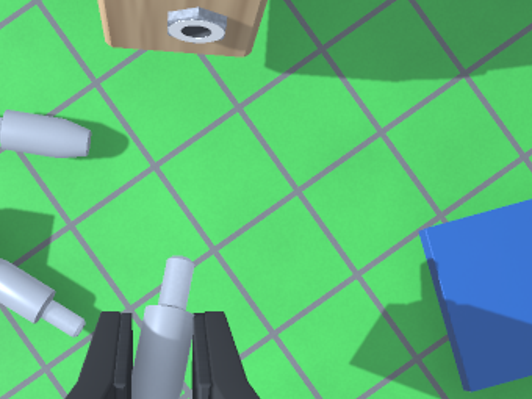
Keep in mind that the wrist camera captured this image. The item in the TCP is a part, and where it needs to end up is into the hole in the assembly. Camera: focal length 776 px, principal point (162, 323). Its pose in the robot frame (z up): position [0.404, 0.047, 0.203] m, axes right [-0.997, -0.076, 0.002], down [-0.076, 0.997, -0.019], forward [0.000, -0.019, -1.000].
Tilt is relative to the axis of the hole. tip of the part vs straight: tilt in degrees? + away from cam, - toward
+10°

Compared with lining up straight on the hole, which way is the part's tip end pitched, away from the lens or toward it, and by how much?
Away from the lens, 10°

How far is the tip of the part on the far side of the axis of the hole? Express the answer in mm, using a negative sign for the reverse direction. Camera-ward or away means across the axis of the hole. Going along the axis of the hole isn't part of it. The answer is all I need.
-1

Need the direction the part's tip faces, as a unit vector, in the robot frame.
[-0.12, -0.98, -0.17]

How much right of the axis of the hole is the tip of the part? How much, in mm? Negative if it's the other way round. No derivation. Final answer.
1

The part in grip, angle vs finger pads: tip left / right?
Right

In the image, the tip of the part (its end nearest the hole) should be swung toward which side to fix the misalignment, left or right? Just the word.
left

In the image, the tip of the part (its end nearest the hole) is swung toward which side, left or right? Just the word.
right

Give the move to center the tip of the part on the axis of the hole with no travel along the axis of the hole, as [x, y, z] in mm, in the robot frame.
[0.5, 0.0, -0.9]

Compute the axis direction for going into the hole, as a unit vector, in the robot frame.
[0.00, -1.00, 0.00]
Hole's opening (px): (196, 31)
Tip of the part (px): (181, 258)
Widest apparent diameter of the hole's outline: 31 px
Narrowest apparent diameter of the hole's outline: 12 px
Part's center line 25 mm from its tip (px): (156, 383)
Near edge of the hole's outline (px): (196, 25)
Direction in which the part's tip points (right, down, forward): [0.19, -0.96, 0.19]
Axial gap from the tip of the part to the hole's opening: 45 mm
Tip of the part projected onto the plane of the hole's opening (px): (198, 30)
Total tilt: 12°
